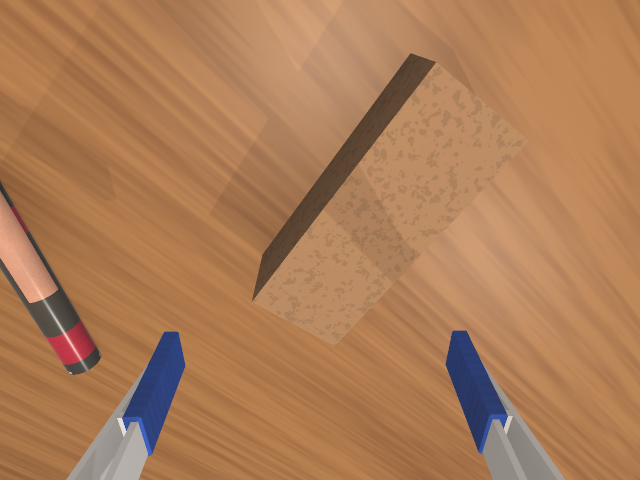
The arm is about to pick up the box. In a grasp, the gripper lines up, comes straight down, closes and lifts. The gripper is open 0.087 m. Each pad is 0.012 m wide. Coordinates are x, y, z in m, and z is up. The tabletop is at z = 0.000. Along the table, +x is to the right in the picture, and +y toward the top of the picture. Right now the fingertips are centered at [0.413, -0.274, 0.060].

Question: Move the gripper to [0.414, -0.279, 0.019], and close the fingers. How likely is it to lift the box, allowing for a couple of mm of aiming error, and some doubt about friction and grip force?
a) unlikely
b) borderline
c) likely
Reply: b

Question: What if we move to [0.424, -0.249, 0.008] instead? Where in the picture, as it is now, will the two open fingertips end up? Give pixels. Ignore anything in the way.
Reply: [237, 213] and [448, 213]

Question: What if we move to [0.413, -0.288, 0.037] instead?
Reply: [204, 334] and [426, 333]

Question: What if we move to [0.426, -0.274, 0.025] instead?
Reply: [242, 286] and [457, 285]

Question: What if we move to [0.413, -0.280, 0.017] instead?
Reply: [213, 289] and [417, 289]

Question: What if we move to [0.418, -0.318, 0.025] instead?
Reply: [233, 366] and [424, 366]
